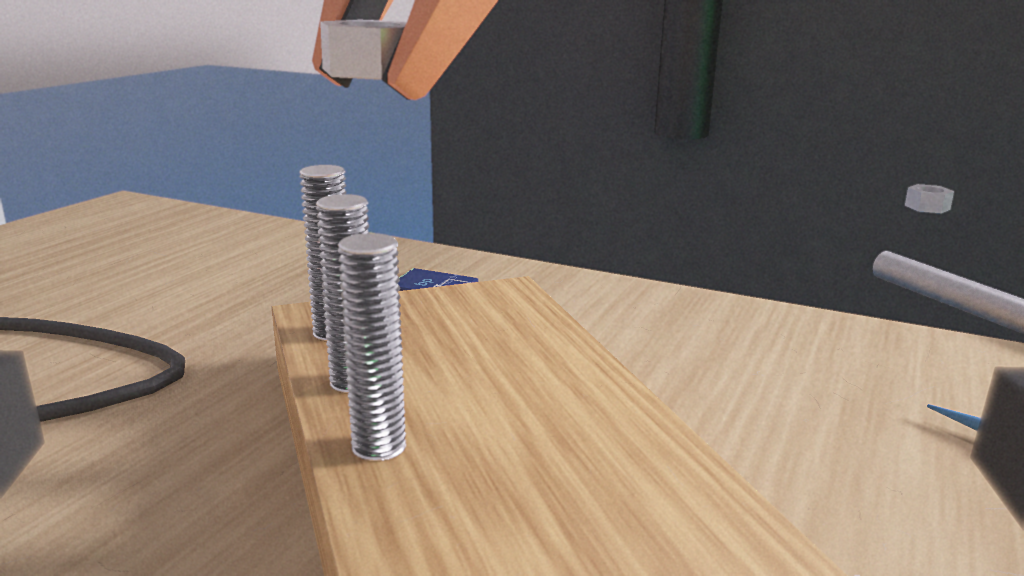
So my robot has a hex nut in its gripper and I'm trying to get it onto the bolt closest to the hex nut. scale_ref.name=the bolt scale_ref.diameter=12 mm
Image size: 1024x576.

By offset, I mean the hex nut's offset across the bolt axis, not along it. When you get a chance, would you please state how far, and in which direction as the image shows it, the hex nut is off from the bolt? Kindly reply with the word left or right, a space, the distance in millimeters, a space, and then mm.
right 8.0 mm
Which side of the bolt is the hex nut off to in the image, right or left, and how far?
Right, 8.0 mm
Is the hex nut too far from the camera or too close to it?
Too close to the camera, by 2.1 mm.
